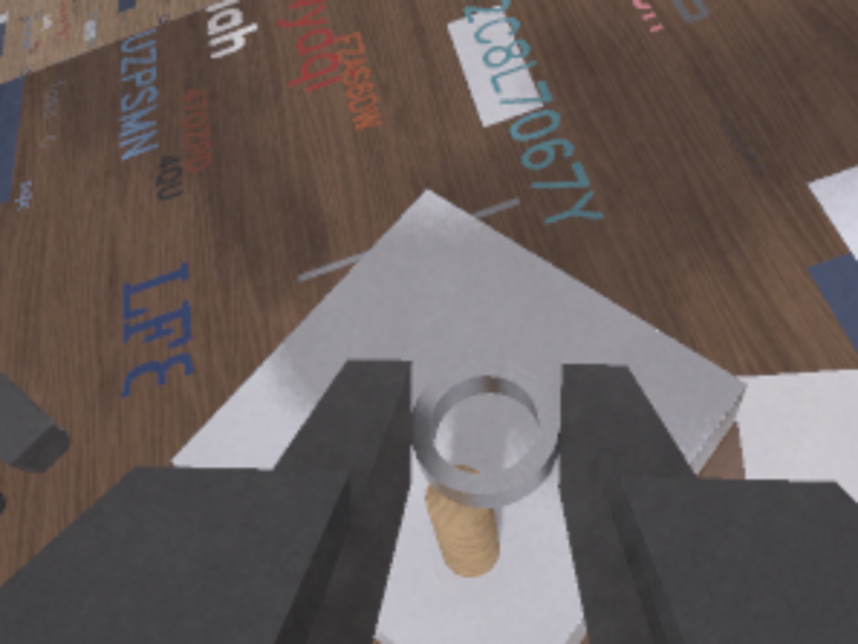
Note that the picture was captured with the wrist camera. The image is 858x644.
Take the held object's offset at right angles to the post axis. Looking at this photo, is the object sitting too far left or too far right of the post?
It's sitting too far right.
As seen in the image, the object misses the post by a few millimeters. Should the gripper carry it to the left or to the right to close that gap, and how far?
To the left, 6 mm
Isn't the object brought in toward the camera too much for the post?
No
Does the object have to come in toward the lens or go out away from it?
in
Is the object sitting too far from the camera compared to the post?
Yes
